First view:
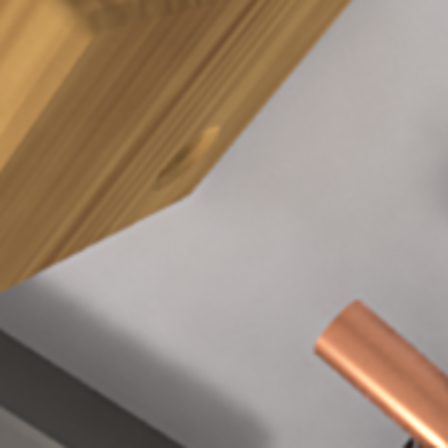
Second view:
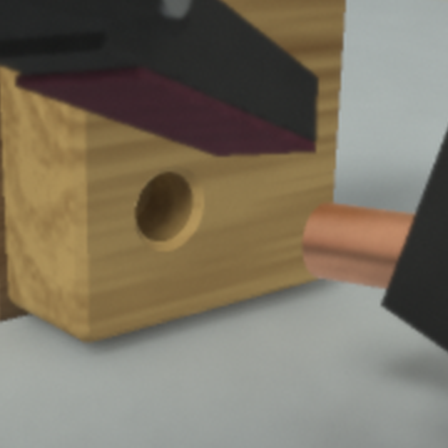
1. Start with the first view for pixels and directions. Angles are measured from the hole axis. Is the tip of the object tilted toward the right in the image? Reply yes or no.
no
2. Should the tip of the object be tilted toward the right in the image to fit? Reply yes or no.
yes
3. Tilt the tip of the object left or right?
Right
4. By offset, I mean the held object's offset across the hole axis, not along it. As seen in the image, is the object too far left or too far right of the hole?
Too far left
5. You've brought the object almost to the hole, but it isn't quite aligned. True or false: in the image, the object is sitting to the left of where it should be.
True
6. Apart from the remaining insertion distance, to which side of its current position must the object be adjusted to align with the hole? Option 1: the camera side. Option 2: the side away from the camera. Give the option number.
2
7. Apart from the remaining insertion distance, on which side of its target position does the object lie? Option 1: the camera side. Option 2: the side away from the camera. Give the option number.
1
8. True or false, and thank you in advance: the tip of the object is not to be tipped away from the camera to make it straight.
True
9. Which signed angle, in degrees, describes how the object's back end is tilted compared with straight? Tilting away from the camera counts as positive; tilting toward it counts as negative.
-11°
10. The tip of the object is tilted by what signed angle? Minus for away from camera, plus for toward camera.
-11°
